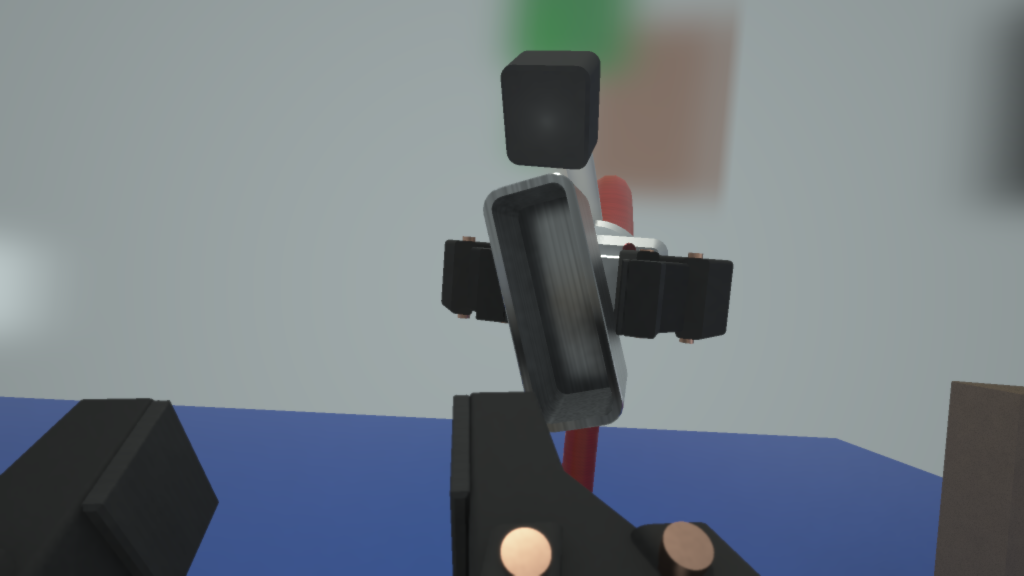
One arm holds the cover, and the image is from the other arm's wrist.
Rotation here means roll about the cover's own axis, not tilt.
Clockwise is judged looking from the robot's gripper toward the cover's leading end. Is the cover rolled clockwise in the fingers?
yes

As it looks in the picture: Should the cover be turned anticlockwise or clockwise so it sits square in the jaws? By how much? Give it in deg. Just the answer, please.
18 deg clockwise

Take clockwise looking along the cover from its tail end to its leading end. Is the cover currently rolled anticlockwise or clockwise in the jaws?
clockwise
